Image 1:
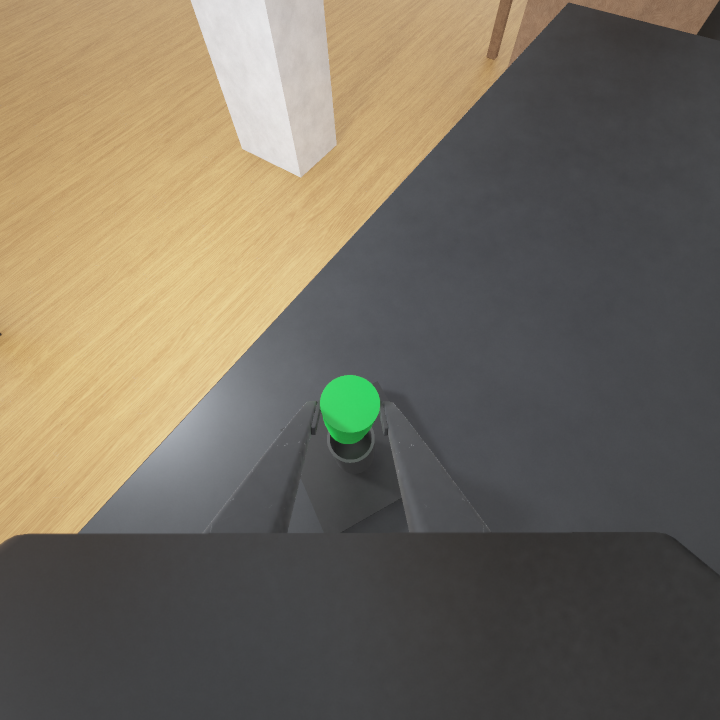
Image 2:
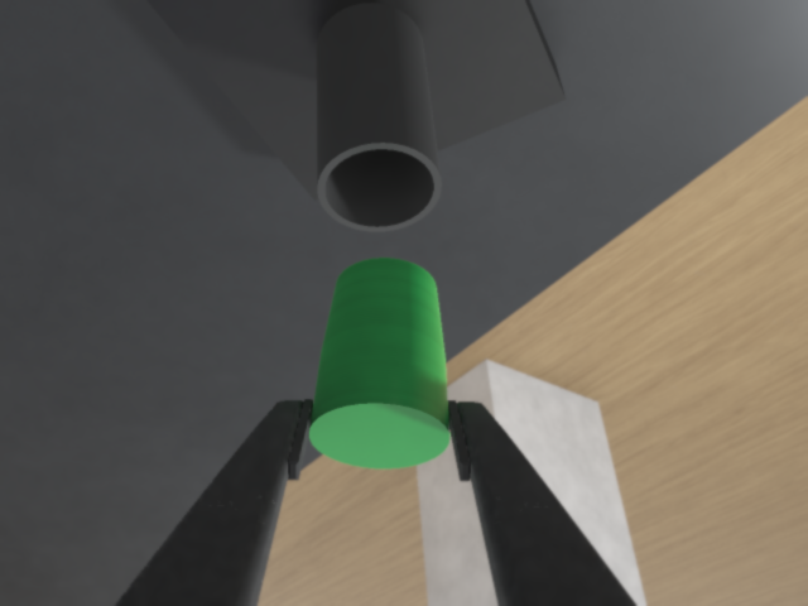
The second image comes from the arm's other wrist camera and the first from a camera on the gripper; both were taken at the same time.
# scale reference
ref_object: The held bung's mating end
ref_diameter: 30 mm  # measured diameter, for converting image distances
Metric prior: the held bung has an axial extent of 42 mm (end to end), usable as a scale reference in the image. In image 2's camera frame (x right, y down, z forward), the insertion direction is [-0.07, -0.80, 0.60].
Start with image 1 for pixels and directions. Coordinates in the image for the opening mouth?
(350, 438)
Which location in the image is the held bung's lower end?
(347, 423)
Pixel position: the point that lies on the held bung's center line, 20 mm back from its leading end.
(348, 414)
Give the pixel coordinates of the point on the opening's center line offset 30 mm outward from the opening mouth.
(348, 428)
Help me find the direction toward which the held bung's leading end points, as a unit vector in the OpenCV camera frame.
[-0.06, 0.43, 0.90]
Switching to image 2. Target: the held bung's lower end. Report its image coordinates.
(386, 289)
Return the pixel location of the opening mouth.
(379, 190)
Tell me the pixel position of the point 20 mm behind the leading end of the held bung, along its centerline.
(383, 355)
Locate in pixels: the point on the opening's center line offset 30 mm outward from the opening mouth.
(385, 273)
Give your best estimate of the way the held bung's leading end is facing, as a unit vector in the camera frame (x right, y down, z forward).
[0.02, -0.80, 0.59]
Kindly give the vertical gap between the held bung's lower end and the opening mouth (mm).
34.0
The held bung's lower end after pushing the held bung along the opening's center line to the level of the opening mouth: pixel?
(379, 194)
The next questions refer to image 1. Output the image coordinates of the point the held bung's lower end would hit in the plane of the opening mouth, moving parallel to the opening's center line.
(350, 435)
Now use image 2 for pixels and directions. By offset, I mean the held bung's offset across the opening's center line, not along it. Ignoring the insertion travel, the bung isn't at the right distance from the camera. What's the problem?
It's too far from the camera.
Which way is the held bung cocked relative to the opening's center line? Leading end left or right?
Right
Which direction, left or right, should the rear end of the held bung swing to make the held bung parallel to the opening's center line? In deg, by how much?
5 deg right
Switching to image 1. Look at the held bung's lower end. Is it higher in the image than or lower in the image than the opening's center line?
Higher
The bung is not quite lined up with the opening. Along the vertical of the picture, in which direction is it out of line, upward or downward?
Upward
